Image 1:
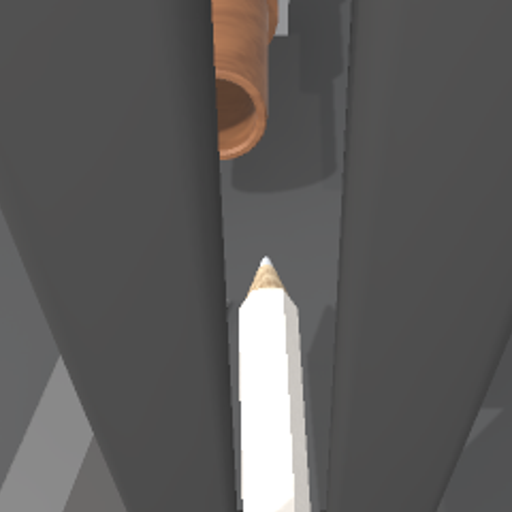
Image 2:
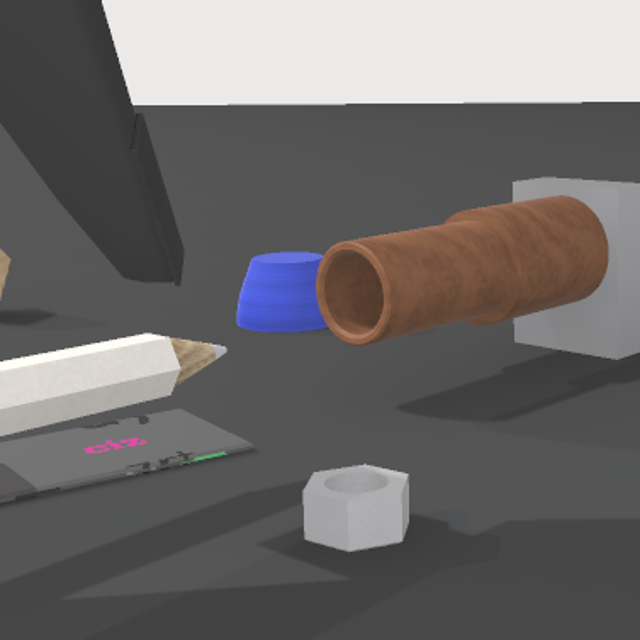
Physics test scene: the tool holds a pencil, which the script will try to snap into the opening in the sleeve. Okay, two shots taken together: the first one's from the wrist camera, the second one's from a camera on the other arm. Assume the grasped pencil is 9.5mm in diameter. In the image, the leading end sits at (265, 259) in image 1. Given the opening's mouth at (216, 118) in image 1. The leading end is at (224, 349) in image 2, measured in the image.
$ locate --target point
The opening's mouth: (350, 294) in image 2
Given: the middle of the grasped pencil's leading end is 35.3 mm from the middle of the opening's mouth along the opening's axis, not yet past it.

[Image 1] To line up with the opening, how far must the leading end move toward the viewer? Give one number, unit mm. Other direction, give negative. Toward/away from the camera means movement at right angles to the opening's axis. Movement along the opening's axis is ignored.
1.4
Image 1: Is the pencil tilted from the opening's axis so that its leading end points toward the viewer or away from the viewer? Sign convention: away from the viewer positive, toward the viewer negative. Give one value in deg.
1
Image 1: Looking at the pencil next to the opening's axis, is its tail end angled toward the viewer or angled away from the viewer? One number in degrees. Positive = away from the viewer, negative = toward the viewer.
-1
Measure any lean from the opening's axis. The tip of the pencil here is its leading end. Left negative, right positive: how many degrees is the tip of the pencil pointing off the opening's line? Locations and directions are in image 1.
-2°
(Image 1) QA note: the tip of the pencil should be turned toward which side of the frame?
Right
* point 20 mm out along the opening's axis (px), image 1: (213, 189)
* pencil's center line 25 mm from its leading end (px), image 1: (270, 366)
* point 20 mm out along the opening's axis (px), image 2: (262, 312)
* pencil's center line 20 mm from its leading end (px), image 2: (113, 374)
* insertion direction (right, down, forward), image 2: [0.67, -0.12, 0.74]
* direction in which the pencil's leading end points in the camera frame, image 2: [0.64, -0.10, 0.76]
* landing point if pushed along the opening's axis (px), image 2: (389, 311)
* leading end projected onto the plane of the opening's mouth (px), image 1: (267, 127)
